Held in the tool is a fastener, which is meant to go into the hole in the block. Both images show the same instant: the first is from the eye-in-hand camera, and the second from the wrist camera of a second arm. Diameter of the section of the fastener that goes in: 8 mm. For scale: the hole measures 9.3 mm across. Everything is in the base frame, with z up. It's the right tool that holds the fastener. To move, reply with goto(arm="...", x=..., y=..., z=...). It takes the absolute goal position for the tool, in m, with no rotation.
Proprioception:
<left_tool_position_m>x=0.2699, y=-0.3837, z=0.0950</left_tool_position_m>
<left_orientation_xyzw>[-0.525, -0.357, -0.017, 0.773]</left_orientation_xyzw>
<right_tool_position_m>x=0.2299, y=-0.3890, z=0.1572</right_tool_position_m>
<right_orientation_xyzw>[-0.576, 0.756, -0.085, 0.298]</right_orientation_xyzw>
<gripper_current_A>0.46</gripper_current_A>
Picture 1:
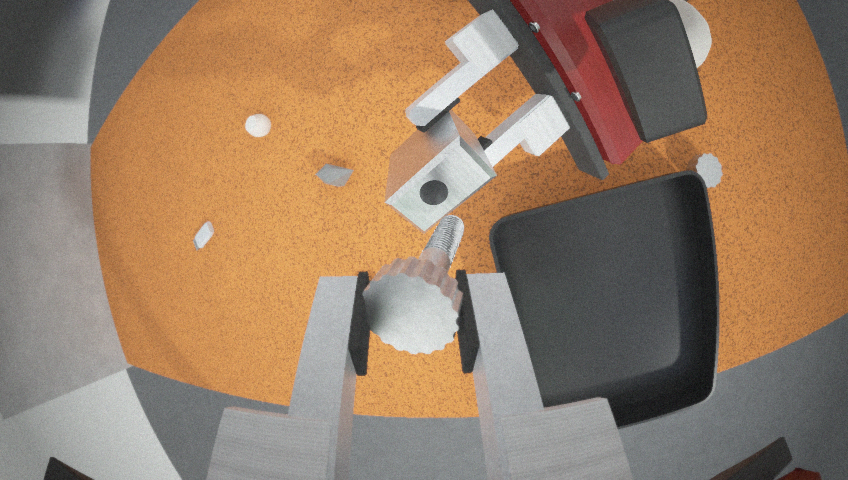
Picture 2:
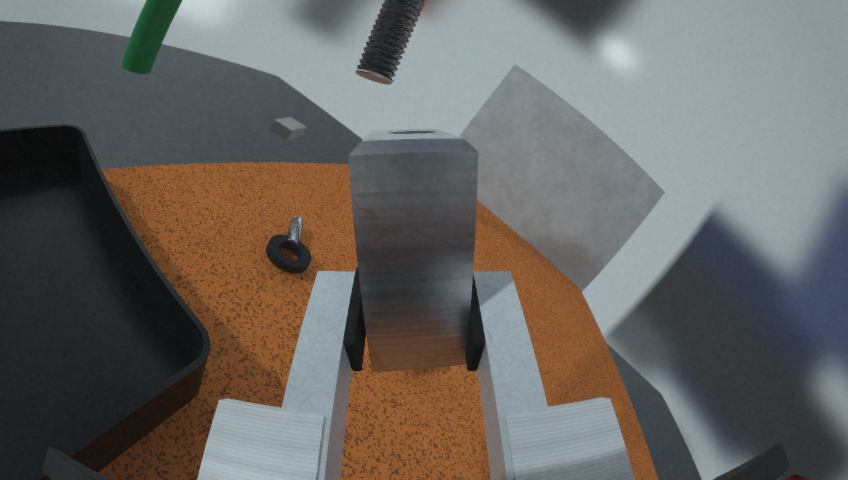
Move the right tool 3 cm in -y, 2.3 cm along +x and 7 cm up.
goto(arm="right", x=0.2529, y=-0.4190, z=0.2272)
